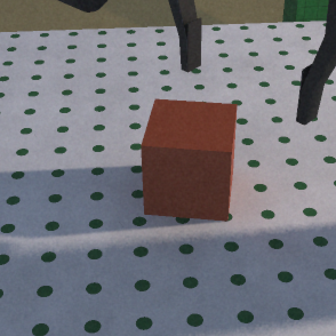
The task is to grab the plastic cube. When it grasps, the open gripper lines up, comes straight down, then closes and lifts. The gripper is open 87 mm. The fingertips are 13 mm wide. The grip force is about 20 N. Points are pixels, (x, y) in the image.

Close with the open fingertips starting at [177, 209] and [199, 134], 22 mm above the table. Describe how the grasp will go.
It's held firmly, and lifts cleanly.
